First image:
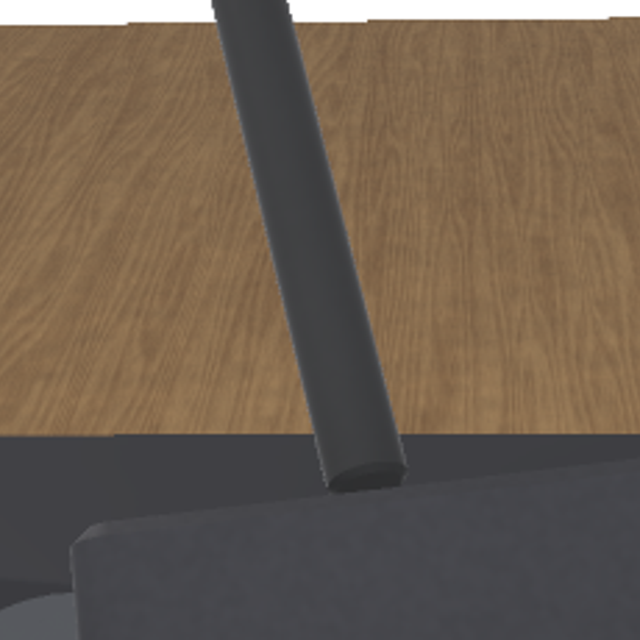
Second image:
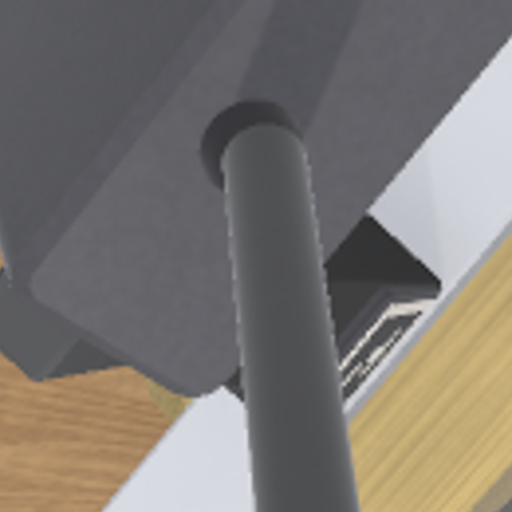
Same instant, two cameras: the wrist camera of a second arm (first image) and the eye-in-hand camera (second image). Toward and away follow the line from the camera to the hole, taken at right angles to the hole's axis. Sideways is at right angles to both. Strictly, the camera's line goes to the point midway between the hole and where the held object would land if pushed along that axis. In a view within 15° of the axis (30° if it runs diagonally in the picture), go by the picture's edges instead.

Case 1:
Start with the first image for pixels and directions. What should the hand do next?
Swing the grasped peg's tail end 7 deg to the right and 7 deg toward the viewer, pivoting on its tip. Shift the grasped peg 0.5 mm to the left. Then push it straight in.
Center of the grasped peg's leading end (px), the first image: (369, 487)
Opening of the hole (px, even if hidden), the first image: (365, 530)
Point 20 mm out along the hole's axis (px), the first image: (328, 207)
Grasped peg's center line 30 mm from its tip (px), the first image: (263, 60)
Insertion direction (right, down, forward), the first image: [0.11, 0.97, -0.19]
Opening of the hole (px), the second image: (251, 148)
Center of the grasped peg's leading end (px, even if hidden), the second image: (264, 159)
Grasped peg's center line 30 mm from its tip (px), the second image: (298, 440)
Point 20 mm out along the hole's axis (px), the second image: (335, 311)
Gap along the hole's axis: 2.6 mm
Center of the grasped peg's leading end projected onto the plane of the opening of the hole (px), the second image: (254, 140)
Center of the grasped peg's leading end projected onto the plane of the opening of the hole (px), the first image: (374, 529)
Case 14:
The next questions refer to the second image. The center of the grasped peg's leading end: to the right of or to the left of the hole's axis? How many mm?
Right, 0.4 mm
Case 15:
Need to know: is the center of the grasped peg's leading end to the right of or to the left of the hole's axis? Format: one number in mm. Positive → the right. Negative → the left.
0.4
